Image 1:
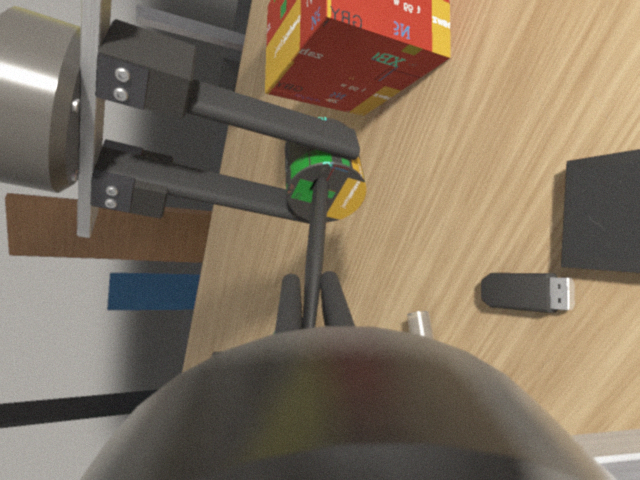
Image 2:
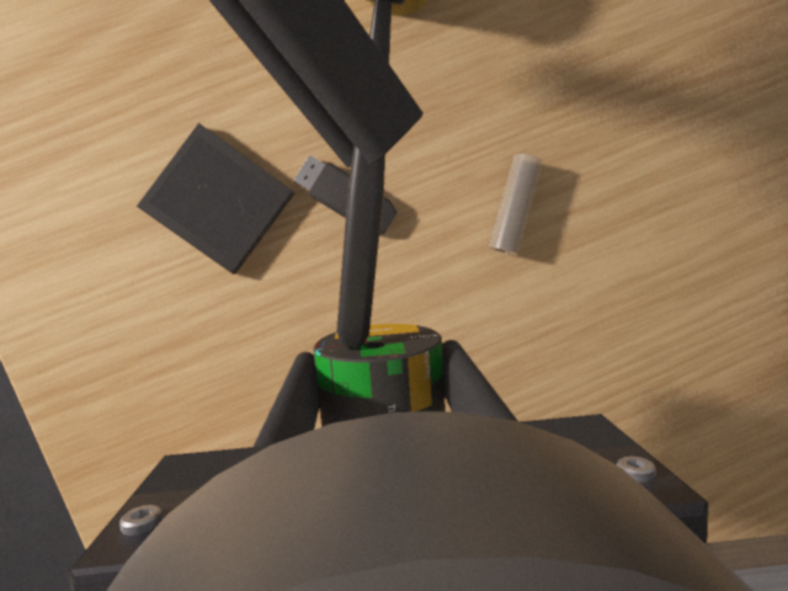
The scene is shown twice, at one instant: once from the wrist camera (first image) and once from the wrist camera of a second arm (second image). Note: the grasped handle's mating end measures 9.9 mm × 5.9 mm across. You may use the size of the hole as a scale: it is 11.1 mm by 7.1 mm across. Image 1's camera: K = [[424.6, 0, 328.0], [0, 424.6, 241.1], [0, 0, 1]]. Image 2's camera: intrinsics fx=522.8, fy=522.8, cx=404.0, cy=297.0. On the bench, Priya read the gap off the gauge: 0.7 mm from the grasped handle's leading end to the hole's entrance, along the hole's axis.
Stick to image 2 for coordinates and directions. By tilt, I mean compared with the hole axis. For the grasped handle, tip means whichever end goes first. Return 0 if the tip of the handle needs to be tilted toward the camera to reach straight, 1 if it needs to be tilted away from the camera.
0
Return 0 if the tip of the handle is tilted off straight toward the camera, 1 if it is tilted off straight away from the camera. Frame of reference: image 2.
1
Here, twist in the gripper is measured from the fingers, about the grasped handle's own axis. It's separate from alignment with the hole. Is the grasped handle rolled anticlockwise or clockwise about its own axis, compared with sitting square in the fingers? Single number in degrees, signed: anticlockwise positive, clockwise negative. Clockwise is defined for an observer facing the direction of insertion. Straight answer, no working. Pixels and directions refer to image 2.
-25
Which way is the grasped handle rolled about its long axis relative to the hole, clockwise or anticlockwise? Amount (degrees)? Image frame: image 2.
2° clockwise
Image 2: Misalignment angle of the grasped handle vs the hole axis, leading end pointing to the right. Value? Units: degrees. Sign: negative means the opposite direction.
-10
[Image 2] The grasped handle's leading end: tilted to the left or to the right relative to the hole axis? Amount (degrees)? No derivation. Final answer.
10° left
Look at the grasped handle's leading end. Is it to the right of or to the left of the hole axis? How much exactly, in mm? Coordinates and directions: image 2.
4.4 mm left
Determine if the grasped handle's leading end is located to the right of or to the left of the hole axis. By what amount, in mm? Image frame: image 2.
4.4 mm left
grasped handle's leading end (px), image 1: (321, 181)
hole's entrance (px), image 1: (318, 186)
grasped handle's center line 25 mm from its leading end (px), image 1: (317, 223)
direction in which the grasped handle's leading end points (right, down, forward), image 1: [0.05, -0.82, 0.56]
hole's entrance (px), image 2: (366, 346)
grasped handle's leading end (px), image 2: (351, 345)
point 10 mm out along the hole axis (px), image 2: (364, 313)
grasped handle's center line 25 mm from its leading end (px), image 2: (359, 263)
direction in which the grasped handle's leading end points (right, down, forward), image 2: [-0.11, 0.96, 0.26]
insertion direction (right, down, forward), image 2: [0.06, 0.98, 0.20]
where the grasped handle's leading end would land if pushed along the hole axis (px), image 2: (352, 347)
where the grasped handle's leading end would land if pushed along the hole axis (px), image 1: (321, 180)
